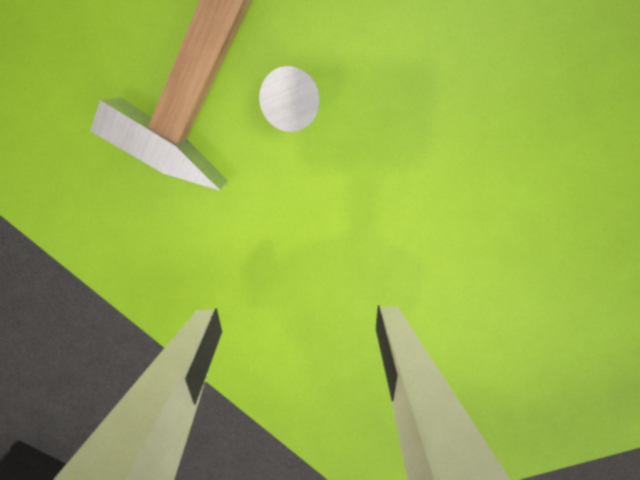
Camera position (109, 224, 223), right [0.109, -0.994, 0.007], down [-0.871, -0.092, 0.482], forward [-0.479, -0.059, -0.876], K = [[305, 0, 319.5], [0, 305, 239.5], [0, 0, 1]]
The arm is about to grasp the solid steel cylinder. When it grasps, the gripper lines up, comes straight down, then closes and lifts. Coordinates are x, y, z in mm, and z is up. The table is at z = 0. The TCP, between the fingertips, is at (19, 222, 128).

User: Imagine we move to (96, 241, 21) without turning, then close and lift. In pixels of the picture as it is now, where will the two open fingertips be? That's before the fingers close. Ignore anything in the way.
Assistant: (232, 95) and (340, 92)

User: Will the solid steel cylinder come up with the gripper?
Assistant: Yes

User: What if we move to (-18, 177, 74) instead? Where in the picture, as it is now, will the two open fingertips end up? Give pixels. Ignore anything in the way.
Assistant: (318, 307) and (420, 306)

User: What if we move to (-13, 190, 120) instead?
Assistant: (294, 361) and (425, 358)
